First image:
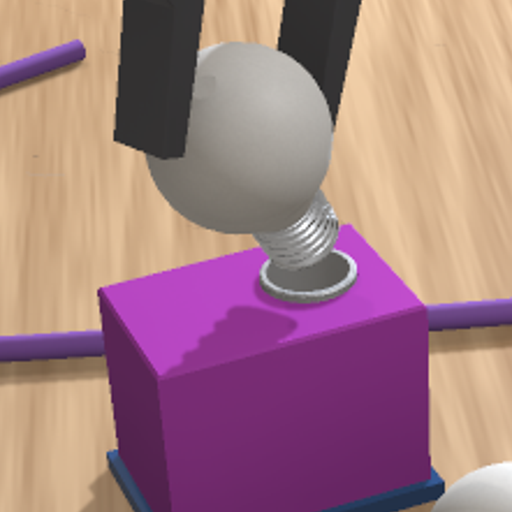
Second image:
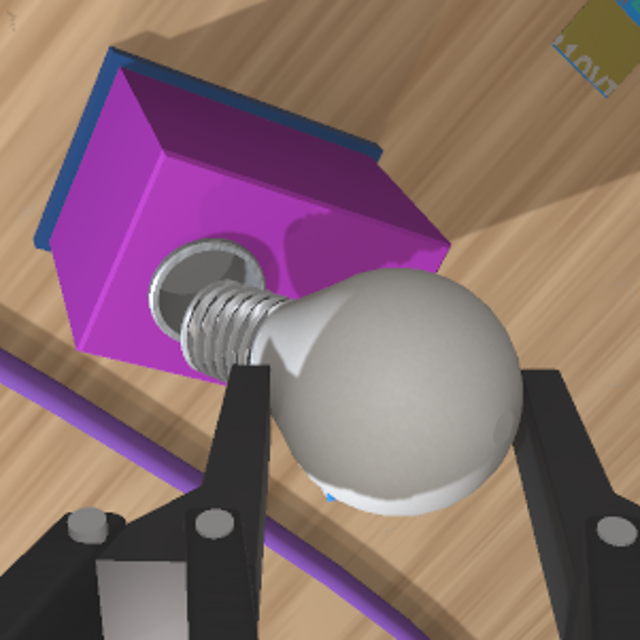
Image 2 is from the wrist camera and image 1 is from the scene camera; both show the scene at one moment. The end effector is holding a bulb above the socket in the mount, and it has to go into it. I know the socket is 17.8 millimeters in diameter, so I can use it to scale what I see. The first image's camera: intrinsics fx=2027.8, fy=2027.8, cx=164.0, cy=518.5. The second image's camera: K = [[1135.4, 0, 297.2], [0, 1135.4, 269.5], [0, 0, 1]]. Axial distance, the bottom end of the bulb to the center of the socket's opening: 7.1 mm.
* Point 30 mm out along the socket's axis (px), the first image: (300, 141)
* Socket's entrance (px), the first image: (307, 269)
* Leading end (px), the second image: (213, 325)
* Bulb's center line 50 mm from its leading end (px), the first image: (216, 106)
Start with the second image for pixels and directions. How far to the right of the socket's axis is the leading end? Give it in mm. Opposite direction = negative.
-1.4
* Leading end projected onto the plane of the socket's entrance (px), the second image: (204, 305)
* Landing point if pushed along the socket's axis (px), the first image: (304, 265)
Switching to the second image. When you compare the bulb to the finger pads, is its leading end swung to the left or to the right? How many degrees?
Left, 50 deg
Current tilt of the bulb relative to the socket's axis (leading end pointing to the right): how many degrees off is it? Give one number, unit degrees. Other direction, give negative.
-33
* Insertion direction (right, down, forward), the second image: [-0.29, -0.46, 0.84]
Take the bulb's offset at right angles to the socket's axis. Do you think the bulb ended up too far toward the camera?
No
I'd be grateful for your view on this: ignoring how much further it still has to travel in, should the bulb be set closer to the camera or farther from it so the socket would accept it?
closer
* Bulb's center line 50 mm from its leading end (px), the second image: (463, 413)
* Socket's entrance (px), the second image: (208, 295)
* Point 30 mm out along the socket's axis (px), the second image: (253, 390)
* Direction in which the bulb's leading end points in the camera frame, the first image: [0.38, 0.37, 0.85]
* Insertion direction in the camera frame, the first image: [0.09, 0.79, 0.60]
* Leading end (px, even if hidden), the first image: (302, 236)
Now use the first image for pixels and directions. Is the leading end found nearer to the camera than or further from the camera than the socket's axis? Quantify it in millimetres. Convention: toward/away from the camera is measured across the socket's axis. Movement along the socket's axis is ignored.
Further, 1.8 mm
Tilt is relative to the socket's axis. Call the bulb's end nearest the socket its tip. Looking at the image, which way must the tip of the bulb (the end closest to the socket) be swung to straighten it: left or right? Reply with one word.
left
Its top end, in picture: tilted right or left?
left
